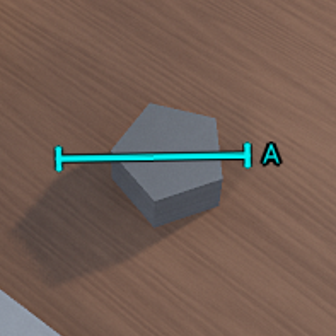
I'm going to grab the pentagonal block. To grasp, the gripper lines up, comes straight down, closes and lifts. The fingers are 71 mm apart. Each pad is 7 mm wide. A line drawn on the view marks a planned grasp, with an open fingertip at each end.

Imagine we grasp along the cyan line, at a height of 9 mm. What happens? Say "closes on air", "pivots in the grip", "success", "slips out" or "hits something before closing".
success
